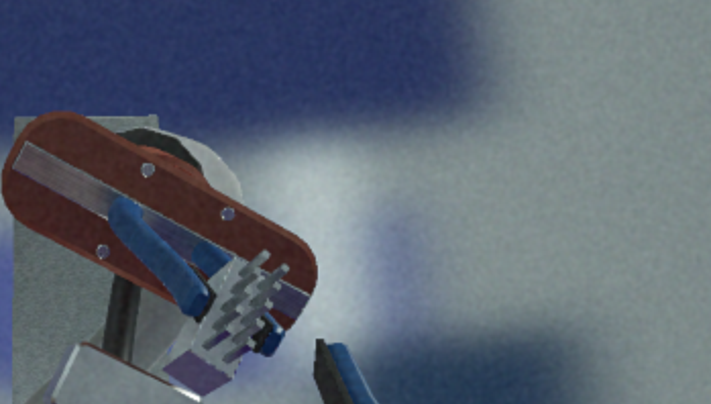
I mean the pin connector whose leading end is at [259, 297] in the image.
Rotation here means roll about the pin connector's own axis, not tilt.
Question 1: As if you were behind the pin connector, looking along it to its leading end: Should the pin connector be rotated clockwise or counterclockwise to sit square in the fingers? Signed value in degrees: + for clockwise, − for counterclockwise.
8
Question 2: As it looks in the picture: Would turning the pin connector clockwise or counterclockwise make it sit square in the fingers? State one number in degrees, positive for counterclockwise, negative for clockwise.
8
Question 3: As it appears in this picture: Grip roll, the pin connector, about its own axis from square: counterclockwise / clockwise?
Clockwise
